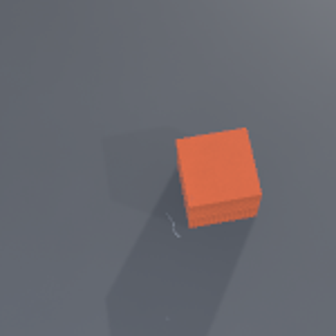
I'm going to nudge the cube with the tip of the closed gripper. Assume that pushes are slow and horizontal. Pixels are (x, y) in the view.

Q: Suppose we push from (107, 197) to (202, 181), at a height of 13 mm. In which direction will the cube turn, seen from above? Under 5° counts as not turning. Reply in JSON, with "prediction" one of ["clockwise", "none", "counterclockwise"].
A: {"prediction": "none"}
